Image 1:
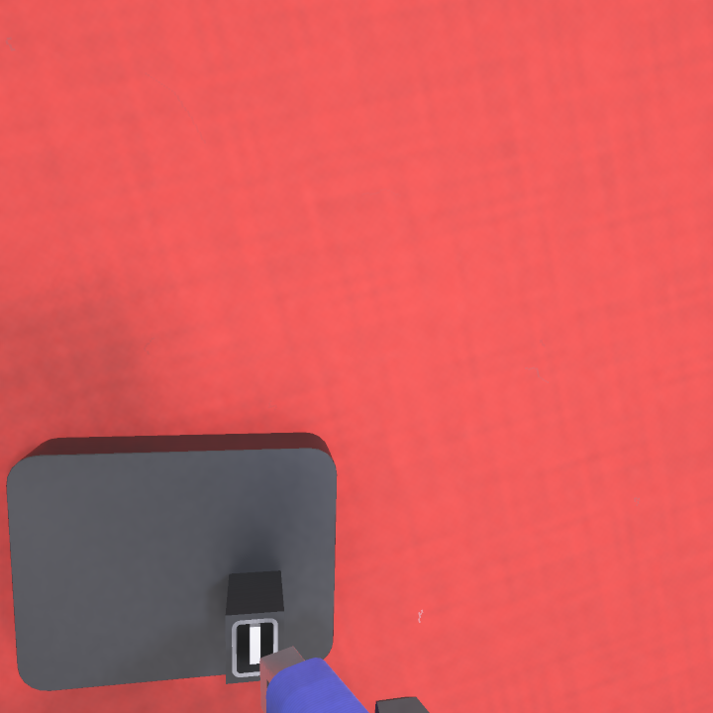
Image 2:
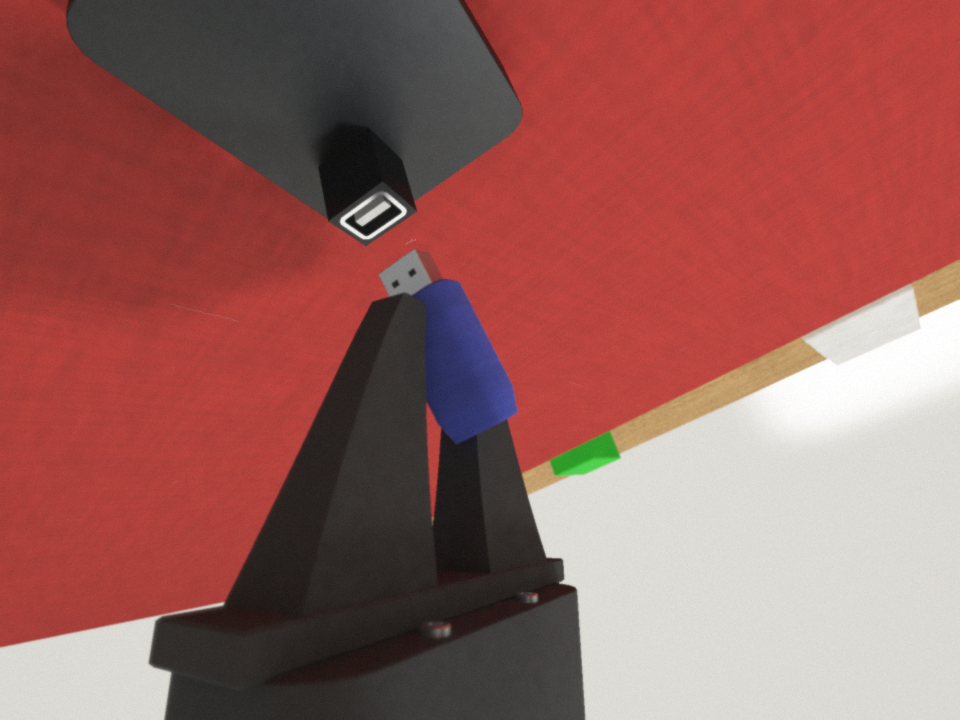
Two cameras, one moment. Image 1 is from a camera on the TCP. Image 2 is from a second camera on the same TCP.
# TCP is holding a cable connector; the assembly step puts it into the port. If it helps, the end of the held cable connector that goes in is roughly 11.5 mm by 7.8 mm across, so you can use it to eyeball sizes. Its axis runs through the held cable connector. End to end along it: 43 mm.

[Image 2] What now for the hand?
Tilt the cable connector's tail end 12° left and 18° toward the camera, pivoting on its tip. Move the cable connector 4 mm left and 3 mm toward the camera. Then slide it straight in.
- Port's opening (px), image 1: (255, 647)
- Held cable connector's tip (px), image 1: (277, 676)
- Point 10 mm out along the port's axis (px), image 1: (255, 677)
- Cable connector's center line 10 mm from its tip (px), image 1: (298, 706)
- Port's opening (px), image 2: (373, 216)
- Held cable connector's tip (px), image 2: (404, 262)
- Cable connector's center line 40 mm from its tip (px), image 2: (480, 414)
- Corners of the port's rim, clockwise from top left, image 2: (342, 221), (381, 193), (403, 211), (366, 237)
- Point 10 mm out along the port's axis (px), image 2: (381, 248)
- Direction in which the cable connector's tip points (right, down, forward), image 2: [-0.45, -0.89, 0.10]
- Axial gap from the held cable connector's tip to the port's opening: 13 mm
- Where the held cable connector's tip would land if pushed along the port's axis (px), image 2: (393, 220)
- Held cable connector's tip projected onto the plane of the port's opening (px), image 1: (275, 636)
